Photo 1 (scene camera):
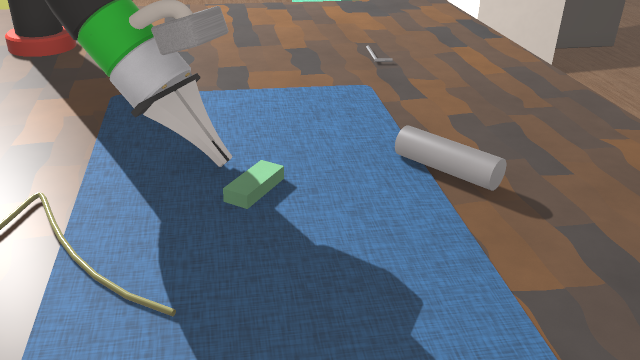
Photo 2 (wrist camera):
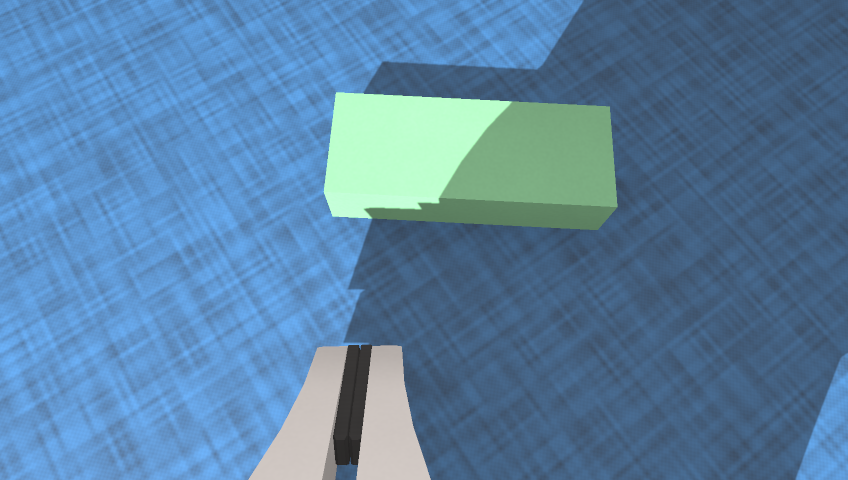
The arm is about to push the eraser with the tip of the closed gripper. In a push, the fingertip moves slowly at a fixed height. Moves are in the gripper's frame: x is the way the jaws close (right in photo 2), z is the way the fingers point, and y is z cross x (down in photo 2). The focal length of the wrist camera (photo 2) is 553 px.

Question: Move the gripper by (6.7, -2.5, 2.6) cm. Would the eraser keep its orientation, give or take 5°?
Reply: No
